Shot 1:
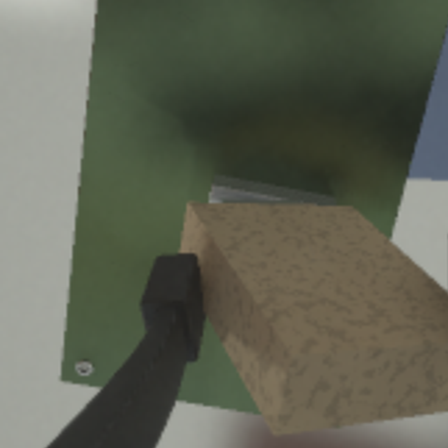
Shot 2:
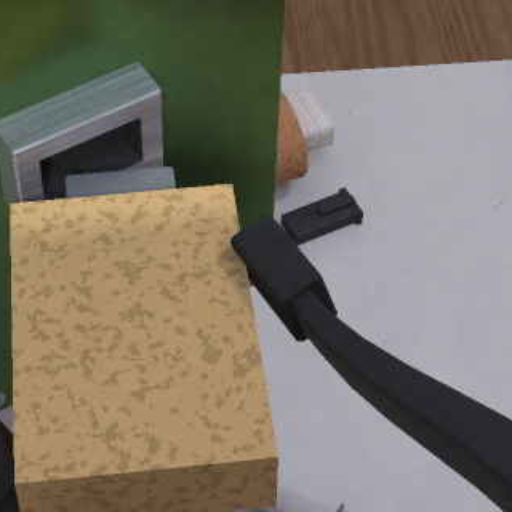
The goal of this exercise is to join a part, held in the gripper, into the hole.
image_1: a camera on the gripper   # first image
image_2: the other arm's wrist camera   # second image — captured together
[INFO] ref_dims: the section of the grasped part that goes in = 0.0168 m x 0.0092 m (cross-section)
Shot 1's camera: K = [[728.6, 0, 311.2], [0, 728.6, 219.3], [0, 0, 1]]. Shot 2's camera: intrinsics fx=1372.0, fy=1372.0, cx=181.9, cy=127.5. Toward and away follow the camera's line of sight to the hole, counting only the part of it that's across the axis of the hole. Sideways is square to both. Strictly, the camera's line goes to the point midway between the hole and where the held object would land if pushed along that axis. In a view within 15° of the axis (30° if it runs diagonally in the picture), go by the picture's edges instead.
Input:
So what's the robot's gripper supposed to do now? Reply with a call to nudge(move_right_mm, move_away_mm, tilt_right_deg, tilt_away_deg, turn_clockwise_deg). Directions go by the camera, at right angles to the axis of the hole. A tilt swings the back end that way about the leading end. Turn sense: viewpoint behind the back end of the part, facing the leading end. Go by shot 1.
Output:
nudge(2.6, 5.0, -25, -2, 0)

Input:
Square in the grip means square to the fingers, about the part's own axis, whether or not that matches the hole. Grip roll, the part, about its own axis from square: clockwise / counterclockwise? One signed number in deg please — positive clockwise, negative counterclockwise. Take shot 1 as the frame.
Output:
+18

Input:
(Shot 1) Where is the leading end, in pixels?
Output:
[256, 219]

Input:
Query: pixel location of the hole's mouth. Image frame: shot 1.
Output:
[266, 238]

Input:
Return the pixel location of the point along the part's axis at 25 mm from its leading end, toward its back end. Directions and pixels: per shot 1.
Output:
[307, 281]

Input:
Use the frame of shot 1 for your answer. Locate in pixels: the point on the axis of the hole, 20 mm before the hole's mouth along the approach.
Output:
[260, 280]

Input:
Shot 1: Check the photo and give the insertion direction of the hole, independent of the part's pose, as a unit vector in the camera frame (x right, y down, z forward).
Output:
[-0.01, -0.36, 0.93]

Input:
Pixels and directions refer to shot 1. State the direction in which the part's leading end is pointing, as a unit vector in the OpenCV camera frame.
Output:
[-0.41, -0.42, 0.81]

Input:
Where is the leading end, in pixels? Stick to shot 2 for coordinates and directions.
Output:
[120, 189]

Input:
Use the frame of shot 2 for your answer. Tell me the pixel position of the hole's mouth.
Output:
[92, 161]

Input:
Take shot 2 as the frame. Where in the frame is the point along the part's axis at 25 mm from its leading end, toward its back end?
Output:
[132, 317]

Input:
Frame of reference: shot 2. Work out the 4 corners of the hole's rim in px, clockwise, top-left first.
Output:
[40, 161], [139, 118], [141, 160], [46, 203]

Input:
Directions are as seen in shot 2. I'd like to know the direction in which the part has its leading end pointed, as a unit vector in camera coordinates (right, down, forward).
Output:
[-0.10, -0.71, 0.70]

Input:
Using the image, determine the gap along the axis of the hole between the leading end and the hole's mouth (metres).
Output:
0.0036

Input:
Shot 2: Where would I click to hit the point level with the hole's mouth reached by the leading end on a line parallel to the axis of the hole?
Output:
[110, 175]

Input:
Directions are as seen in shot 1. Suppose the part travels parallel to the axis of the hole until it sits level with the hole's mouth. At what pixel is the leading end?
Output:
[257, 213]
